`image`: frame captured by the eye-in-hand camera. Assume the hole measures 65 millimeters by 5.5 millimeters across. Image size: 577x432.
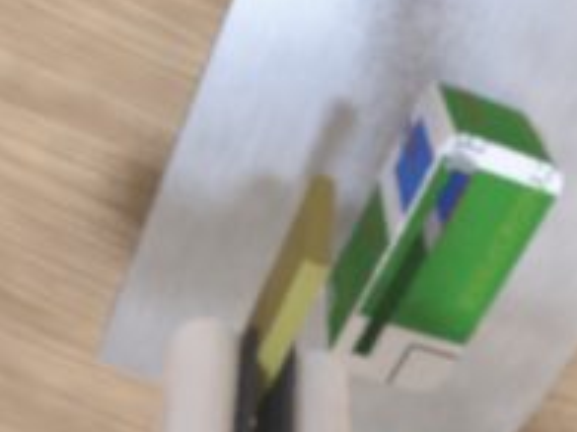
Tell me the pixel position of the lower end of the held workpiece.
(272, 289)
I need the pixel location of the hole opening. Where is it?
(407, 271)
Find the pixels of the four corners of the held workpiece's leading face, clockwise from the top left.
(314, 172), (336, 180), (237, 387), (218, 380)
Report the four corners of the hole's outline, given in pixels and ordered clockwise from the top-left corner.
(452, 169), (471, 176), (367, 359), (349, 354)
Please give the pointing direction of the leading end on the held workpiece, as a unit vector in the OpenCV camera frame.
[0.06, -0.29, 0.95]
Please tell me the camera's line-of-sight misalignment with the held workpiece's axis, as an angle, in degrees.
35°
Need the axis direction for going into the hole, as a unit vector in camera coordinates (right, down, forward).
[0.00, -0.32, 0.95]
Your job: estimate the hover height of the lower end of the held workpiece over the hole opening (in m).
0.0284 m
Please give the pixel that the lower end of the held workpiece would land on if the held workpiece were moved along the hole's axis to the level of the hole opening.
(275, 225)
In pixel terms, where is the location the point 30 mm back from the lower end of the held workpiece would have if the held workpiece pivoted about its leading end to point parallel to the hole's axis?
(269, 374)
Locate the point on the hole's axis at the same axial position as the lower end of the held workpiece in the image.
(420, 337)
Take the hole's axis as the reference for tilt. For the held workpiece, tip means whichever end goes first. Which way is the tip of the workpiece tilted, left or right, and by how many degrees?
Right, 4 degrees
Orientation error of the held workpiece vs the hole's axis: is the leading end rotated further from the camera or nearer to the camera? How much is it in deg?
Further, 2°
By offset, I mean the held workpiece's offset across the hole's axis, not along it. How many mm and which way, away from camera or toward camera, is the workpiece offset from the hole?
18.1 mm toward the camera.
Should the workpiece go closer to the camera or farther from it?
Farther
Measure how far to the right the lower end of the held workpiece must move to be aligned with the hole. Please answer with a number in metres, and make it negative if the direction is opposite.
0.0337
